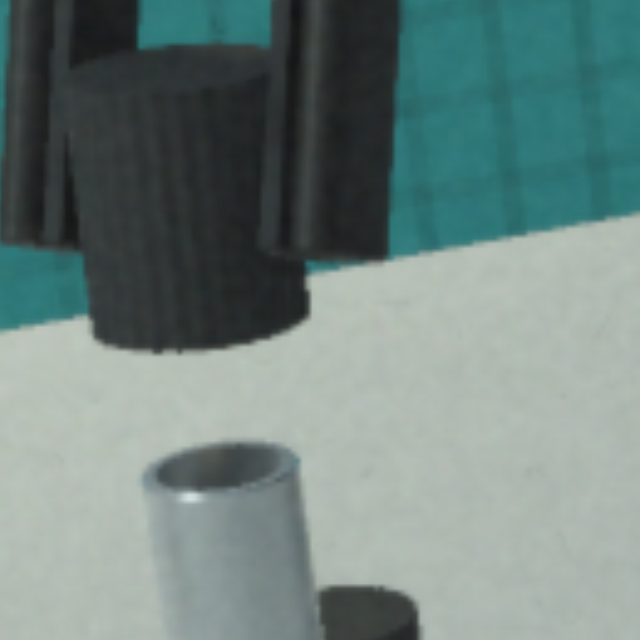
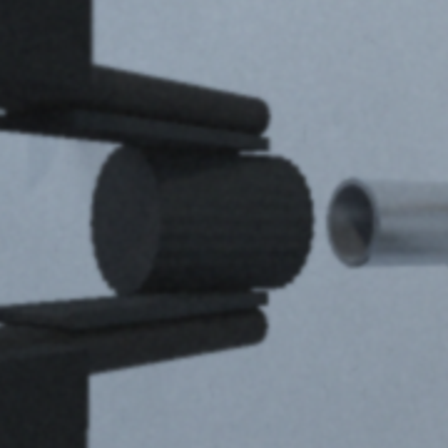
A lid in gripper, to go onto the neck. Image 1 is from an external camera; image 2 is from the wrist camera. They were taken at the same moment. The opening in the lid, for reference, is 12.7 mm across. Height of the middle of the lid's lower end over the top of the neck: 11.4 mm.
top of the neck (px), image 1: (219, 467)
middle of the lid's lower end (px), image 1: (201, 322)
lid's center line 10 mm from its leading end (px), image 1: (186, 191)
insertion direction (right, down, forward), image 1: [0.09, 0.91, 0.39]
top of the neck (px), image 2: (351, 222)
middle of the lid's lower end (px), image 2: (274, 222)
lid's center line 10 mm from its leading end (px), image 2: (200, 221)
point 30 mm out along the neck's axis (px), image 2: (124, 219)
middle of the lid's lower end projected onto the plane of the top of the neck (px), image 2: (351, 223)
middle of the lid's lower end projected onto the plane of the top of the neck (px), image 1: (221, 467)
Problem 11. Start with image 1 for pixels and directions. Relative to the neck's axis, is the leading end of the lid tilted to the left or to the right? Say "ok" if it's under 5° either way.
ok
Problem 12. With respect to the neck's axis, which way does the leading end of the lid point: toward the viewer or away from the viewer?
toward
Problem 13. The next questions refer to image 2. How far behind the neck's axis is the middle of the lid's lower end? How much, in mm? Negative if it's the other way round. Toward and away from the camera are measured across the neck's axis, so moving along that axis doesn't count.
-0.1
